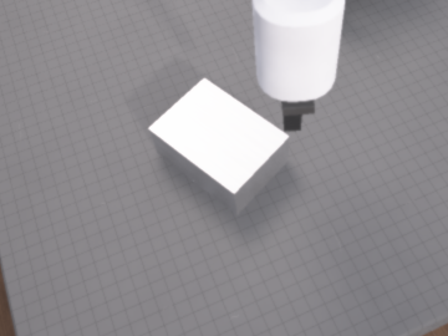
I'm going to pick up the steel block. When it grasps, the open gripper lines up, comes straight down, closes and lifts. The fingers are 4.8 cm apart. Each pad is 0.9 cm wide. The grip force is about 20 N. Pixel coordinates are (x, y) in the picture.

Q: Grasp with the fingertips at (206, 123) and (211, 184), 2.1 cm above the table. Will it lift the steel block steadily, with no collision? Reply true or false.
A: false
